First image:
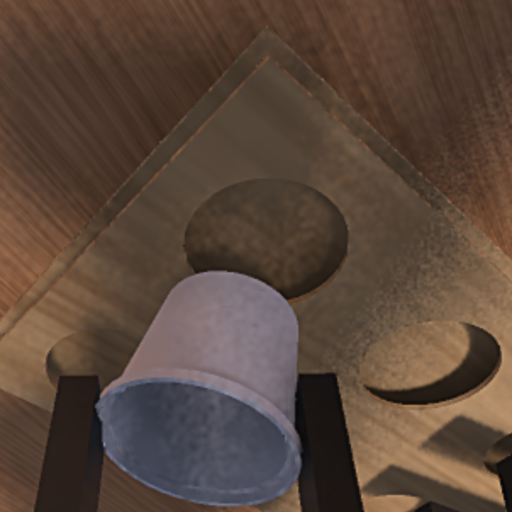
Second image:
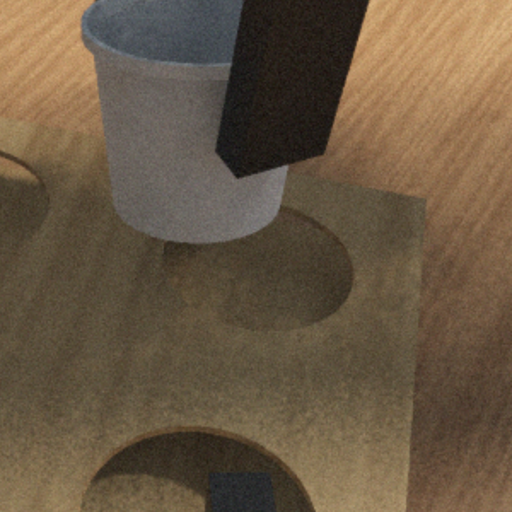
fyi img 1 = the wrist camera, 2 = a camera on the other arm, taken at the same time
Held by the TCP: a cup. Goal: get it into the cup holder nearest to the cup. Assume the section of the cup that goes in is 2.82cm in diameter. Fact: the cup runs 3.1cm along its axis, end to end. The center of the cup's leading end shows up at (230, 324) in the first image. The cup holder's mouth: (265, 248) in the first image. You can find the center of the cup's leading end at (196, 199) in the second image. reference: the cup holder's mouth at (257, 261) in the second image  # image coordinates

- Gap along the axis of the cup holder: 12 mm
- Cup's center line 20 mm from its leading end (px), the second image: (199, 86)
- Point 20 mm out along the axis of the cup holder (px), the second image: (276, 171)
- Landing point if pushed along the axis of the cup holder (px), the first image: (231, 284)
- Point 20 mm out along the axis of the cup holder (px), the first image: (268, 317)
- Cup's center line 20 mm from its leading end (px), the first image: (208, 399)
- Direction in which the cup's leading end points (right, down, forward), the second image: [0.02, 0.78, 0.63]
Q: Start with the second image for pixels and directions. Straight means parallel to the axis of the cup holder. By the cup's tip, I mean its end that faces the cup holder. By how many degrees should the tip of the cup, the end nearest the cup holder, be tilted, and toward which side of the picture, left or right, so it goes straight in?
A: 6° to the left
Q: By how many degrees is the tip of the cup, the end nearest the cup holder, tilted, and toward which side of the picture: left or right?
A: 6° to the right
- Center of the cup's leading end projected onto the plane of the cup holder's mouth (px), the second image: (189, 252)
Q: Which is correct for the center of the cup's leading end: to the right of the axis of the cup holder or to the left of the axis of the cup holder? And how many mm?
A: 12 mm left
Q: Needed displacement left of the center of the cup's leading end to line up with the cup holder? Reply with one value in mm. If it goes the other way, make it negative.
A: -12
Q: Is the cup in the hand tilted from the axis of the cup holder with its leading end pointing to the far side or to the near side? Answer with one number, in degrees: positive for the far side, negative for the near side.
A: -9
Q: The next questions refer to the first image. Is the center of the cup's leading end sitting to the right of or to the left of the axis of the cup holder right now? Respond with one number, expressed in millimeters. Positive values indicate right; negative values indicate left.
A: -7
